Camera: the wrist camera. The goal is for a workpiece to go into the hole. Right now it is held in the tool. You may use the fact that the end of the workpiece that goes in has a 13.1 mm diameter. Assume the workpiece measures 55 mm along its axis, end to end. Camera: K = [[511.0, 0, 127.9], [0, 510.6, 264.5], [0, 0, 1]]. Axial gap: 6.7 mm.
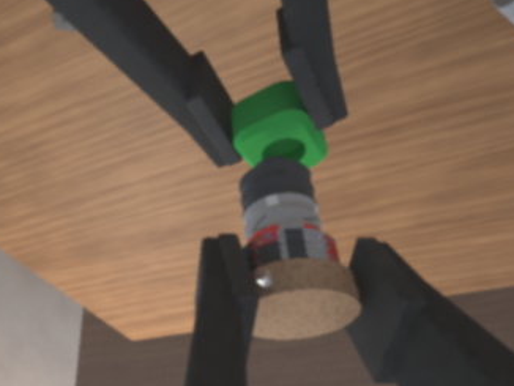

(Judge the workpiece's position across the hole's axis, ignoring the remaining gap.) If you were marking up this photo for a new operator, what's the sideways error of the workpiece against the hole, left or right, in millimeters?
Left, 4.4 mm

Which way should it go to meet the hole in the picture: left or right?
Right

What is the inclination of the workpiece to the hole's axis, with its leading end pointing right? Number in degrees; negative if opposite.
0

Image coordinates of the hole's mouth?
(283, 153)

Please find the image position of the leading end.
(272, 168)

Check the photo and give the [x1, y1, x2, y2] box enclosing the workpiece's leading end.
[253, 156, 291, 180]

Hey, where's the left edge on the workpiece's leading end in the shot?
(253, 172)

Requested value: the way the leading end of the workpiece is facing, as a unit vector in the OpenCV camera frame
[0.02, -0.86, 0.50]

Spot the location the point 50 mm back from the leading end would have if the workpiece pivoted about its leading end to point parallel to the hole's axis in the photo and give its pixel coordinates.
(292, 302)

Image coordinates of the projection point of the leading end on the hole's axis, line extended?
(286, 168)

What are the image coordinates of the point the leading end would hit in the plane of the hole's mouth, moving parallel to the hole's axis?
(269, 153)
